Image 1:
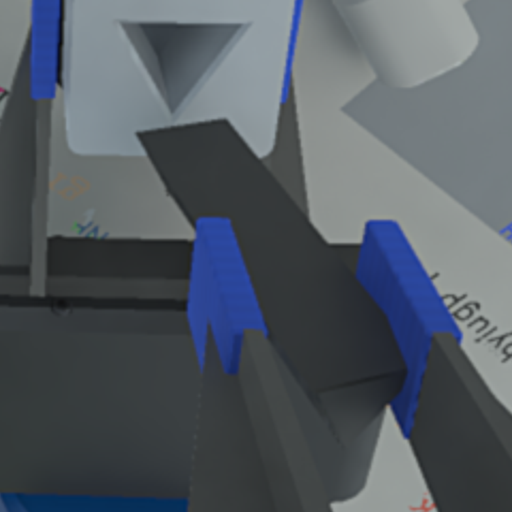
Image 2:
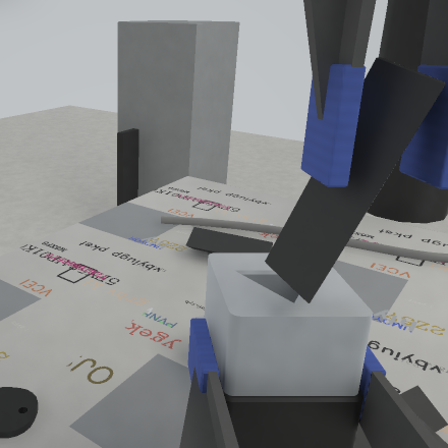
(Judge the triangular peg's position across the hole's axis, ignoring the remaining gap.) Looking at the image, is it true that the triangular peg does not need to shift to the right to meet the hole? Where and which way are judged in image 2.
Yes

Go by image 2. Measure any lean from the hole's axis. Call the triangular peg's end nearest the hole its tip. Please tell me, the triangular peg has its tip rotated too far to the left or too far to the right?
Too far to the left.

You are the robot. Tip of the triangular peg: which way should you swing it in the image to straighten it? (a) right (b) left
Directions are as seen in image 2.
a

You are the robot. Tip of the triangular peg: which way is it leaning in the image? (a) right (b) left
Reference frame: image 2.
b

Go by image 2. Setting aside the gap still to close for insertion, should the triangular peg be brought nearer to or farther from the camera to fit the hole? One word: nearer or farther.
farther

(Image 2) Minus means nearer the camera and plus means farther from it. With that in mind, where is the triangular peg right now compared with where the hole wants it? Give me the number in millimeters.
-13.7 mm
